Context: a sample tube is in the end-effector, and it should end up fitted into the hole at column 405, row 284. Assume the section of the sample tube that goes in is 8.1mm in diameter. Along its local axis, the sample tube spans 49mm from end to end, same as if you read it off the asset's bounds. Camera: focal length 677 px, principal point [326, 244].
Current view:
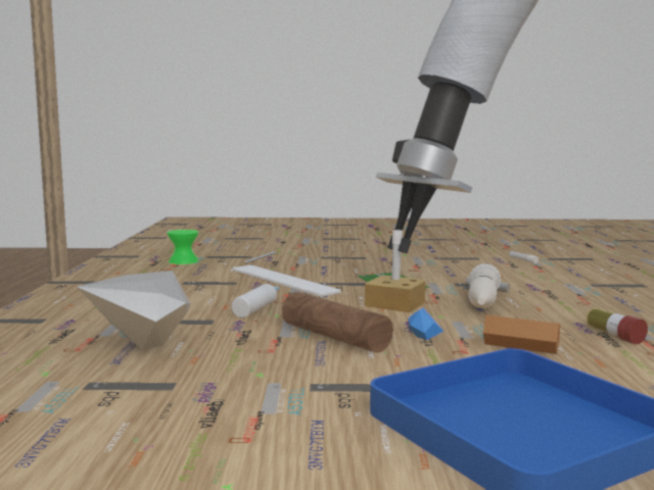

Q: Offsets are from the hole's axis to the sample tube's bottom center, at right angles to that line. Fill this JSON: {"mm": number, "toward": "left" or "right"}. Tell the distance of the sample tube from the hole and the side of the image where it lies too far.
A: {"mm": 10, "toward": "left"}
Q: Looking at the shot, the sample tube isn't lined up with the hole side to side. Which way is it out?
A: Left
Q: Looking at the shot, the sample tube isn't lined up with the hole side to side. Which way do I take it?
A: Right
